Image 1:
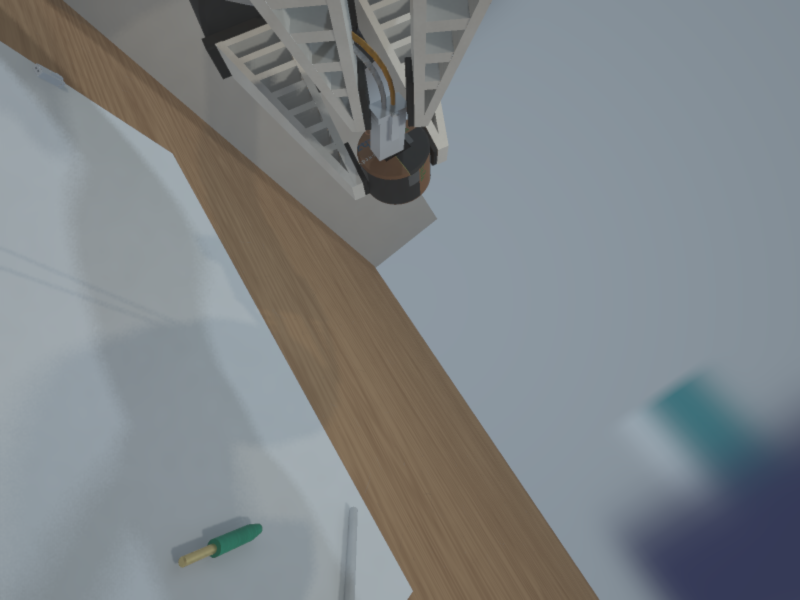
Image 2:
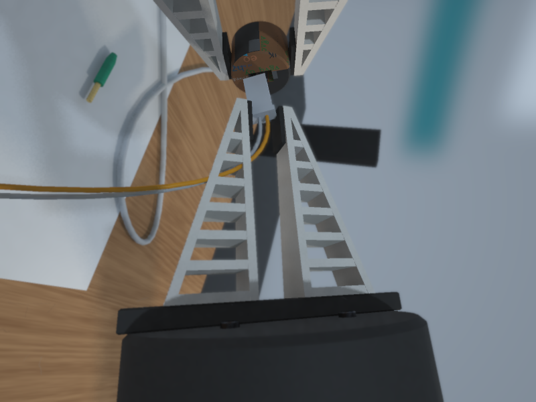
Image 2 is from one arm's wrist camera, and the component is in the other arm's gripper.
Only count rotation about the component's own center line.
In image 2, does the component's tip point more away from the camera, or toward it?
Away
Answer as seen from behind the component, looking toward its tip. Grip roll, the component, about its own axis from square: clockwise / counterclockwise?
Counterclockwise
